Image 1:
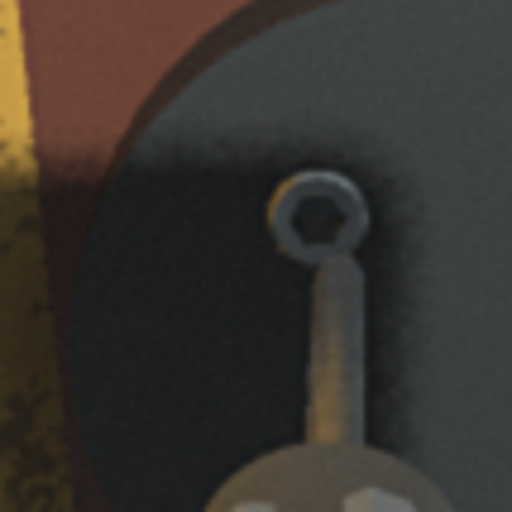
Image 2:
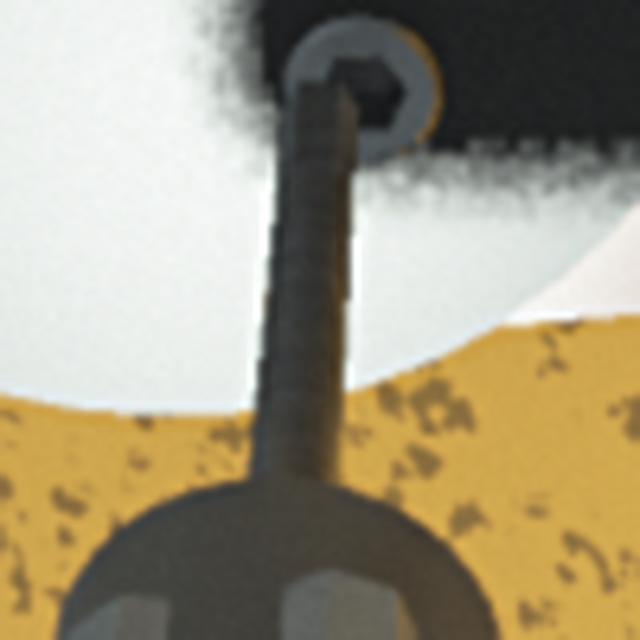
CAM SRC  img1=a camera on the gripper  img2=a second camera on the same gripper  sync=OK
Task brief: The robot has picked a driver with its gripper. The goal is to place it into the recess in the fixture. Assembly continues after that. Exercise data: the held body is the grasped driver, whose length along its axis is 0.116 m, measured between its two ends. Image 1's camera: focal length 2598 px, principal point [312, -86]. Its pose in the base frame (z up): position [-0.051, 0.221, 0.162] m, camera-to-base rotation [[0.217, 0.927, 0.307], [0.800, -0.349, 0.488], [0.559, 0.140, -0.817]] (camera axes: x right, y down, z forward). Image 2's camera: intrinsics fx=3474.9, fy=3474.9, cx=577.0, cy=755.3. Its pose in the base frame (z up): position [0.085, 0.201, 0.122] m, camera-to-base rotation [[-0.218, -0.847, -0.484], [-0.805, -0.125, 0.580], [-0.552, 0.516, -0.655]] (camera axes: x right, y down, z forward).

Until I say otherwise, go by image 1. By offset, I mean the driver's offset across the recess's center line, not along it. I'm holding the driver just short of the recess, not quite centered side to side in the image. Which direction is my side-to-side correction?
Leftward.
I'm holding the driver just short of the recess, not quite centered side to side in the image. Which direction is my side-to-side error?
Rightward.
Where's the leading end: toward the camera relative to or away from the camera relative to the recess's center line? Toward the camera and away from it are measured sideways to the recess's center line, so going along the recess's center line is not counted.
Away
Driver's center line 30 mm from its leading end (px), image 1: [334, 442]
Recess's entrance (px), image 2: [362, 94]
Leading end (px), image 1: [339, 273]
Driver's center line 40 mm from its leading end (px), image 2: [287, 559]
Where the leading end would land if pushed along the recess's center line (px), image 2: [326, 55]
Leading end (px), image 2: [320, 109]
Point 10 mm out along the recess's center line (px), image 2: [354, 185]
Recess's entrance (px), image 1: [317, 220]
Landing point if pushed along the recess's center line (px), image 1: [339, 245]
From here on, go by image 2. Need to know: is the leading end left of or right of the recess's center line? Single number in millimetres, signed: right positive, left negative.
-1.9
